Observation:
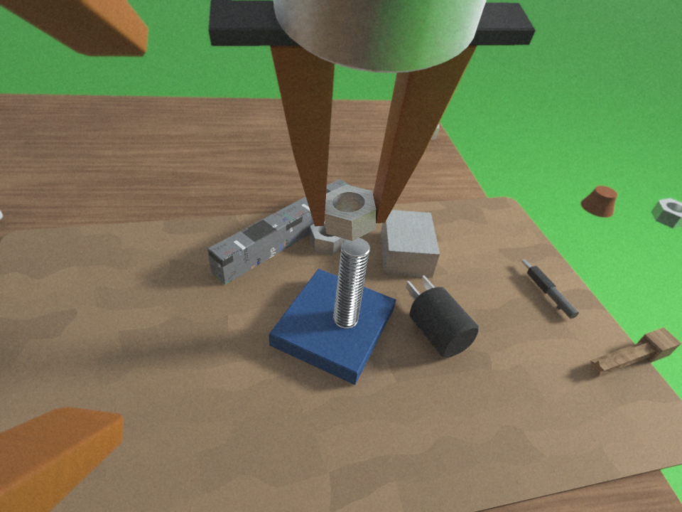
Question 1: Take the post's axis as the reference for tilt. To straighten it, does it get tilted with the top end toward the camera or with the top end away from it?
Top away

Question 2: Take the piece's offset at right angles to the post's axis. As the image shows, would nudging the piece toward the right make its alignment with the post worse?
No

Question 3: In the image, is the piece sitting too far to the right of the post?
No

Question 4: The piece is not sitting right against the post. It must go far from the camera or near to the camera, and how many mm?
Near to the camera, by 3 mm.

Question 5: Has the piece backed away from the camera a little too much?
Yes

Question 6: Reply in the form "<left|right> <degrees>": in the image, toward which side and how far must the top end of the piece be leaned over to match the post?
right 7

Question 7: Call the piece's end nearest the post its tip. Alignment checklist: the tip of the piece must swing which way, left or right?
left

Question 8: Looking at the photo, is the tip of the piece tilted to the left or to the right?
To the right.
